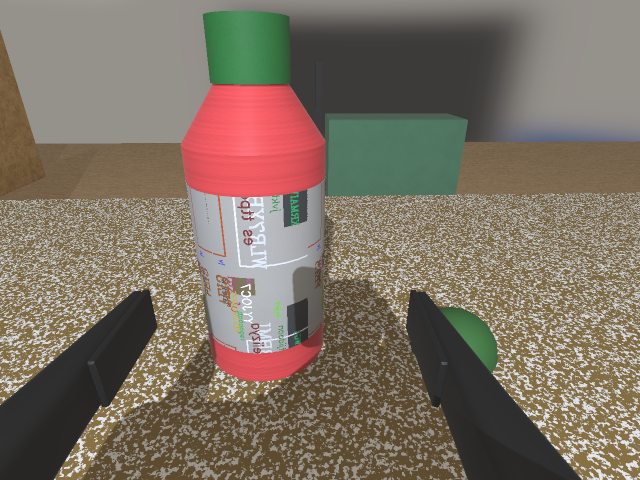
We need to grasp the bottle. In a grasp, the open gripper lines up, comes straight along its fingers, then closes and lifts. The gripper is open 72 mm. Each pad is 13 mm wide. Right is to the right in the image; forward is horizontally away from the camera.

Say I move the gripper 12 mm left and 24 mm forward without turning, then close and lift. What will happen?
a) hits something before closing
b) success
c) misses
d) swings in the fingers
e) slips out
c
